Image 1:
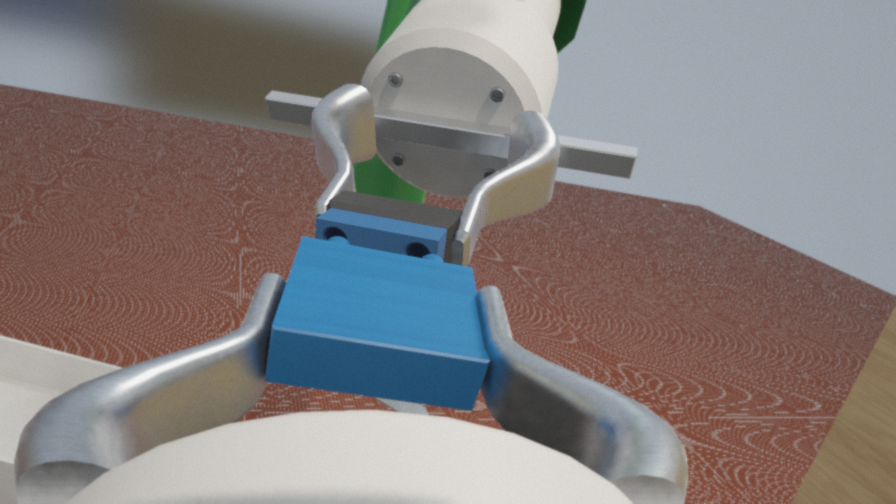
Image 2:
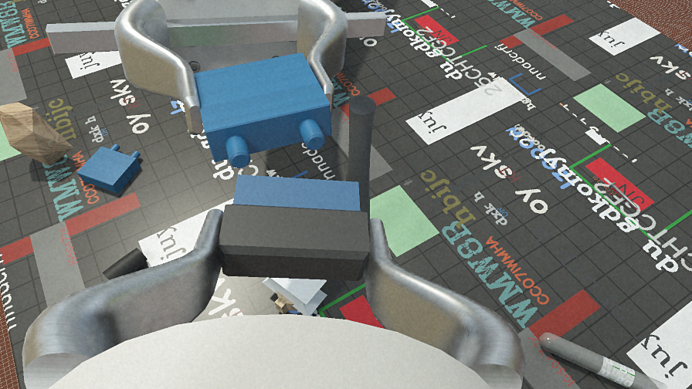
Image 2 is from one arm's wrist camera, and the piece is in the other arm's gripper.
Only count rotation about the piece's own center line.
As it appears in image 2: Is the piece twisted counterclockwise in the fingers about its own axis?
Yes
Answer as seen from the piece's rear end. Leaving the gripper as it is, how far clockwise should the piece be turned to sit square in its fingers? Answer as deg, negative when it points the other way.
-8
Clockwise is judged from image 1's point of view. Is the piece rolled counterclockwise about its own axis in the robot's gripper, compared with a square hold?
No
